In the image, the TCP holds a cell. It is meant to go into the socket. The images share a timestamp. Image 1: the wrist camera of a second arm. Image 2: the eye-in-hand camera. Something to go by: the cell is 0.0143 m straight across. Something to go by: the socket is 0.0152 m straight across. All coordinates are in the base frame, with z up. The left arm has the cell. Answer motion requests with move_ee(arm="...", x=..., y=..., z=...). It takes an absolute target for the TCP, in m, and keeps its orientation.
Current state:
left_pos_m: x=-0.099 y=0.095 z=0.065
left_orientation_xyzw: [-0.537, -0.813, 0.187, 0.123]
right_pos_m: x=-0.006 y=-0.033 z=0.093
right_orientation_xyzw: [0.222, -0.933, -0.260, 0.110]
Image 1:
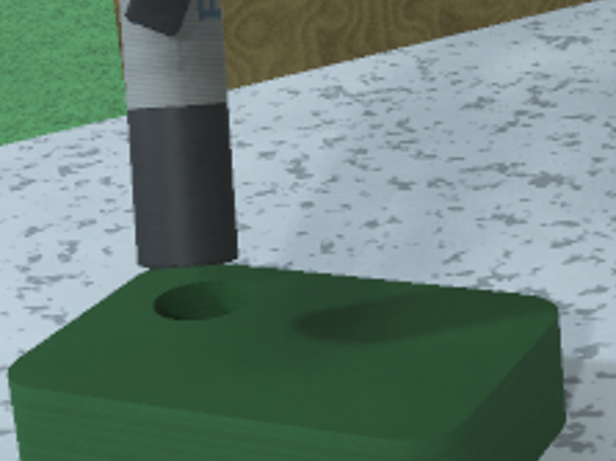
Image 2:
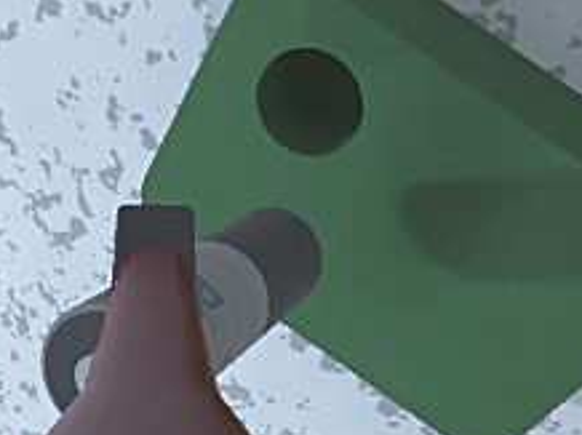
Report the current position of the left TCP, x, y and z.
x=-0.099 y=0.095 z=0.065

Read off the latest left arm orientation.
[-0.537, -0.813, 0.187, 0.123]

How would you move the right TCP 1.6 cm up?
move_ee(arm="right", x=-0.006, y=-0.033, z=0.109)
